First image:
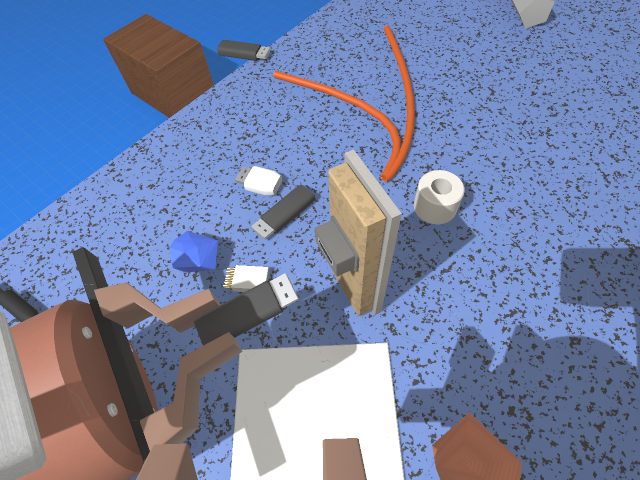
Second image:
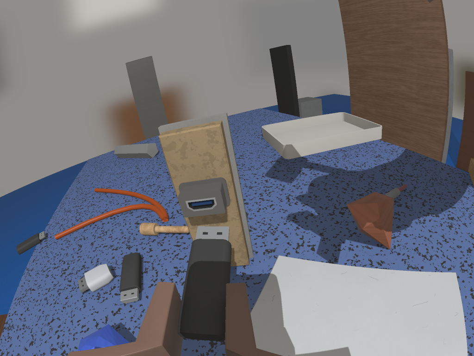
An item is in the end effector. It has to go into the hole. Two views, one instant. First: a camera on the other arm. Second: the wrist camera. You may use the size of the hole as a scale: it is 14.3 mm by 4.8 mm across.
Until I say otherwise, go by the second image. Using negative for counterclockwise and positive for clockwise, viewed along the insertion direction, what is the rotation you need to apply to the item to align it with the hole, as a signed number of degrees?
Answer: -7.9°
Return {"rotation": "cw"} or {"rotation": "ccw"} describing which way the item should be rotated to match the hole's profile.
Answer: {"rotation": "ccw"}
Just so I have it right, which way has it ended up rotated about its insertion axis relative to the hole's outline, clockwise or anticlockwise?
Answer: Clockwise
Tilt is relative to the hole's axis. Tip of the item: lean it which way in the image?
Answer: Right
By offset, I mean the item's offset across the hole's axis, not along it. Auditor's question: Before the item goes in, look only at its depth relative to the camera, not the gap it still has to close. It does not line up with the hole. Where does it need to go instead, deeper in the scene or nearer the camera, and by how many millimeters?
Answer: Deeper in the scene, 4 mm
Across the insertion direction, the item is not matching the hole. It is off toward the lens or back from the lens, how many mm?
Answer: Toward the lens, 4 mm.
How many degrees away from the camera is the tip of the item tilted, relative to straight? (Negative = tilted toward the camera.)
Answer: -10.2°
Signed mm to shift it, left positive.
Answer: 8 mm
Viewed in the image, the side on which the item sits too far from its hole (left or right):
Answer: Right
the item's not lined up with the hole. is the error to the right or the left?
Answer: to the right
